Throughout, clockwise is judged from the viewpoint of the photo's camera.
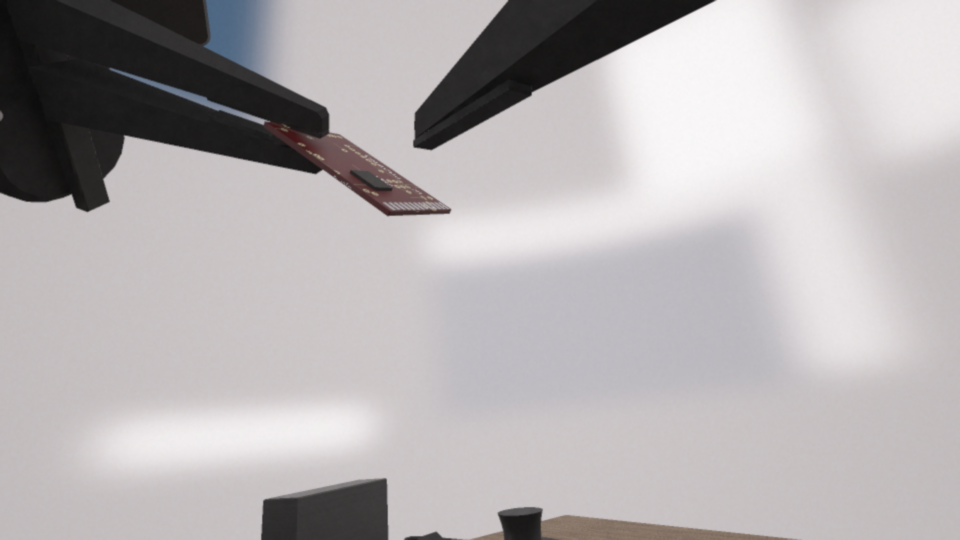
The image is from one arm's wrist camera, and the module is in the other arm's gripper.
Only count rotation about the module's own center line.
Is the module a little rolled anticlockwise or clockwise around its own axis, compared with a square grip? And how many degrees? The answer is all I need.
Clockwise, 18°
